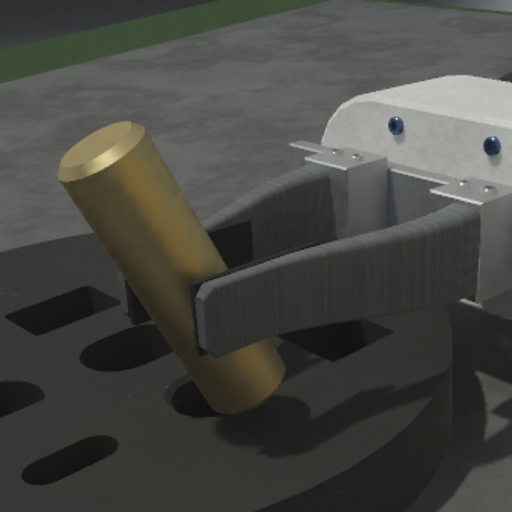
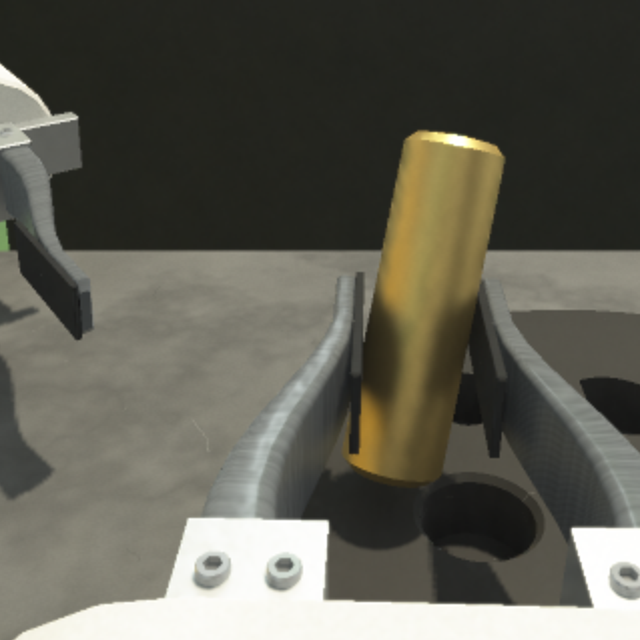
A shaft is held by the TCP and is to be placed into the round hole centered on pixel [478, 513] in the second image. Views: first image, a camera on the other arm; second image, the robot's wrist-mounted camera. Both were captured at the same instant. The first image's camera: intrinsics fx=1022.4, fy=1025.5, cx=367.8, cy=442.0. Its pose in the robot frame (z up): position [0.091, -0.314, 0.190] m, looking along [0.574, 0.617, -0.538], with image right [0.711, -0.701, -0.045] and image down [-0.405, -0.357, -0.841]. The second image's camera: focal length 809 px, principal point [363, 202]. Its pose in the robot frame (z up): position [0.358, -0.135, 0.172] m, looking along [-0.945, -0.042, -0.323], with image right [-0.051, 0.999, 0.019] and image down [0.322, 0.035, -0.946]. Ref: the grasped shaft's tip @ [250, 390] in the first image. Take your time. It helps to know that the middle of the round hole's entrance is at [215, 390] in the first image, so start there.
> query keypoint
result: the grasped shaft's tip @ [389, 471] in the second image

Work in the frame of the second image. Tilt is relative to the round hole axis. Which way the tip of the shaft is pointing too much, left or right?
It points too much to the left.
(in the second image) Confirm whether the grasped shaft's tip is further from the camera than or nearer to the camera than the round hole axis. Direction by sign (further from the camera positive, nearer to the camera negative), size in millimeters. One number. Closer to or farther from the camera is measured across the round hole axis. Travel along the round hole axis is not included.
0.6
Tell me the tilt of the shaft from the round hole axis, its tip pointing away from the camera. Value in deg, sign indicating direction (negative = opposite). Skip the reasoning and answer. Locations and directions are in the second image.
-20
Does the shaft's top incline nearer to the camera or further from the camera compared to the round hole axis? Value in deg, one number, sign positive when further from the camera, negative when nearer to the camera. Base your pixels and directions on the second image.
20
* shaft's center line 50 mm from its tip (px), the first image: [144, 220]
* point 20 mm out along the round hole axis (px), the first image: [205, 321]
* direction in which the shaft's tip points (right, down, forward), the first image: [0.39, 0.70, 0.59]
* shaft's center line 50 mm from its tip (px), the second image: [438, 230]
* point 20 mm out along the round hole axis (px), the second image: [485, 429]
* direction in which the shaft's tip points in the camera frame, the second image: [-0.20, 0.98, -0.01]
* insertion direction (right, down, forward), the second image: [-0.02, 0.95, 0.32]
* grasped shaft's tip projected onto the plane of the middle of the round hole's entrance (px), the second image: [388, 503]
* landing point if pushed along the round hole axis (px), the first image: [254, 417]
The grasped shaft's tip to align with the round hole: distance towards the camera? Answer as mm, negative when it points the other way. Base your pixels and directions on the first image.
-16.1
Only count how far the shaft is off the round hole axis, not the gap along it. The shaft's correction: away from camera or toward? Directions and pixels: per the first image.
Away from the camera.
